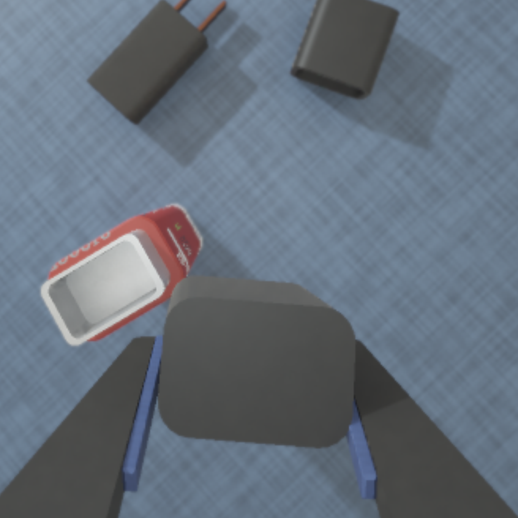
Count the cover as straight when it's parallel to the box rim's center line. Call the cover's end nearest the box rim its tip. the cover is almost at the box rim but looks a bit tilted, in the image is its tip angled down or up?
its tip is angled down.
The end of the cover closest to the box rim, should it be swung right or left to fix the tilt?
It should be swung right.
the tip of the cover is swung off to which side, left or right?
left
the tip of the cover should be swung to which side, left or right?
right
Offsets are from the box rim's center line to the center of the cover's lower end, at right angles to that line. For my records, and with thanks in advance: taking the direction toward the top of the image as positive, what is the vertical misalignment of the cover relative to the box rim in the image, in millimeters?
-8.2 mm
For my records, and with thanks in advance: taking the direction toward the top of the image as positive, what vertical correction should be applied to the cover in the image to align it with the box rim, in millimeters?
+8.2 mm
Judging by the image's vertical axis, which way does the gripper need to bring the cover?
Up
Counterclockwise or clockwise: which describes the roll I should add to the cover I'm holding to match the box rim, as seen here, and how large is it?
Counterclockwise, 35°.
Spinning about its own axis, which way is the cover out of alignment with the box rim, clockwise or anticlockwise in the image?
It's out clockwise.
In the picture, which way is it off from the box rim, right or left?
right
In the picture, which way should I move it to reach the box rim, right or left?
left
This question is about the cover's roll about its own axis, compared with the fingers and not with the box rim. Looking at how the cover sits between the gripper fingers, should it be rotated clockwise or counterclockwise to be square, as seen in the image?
Counterclockwise
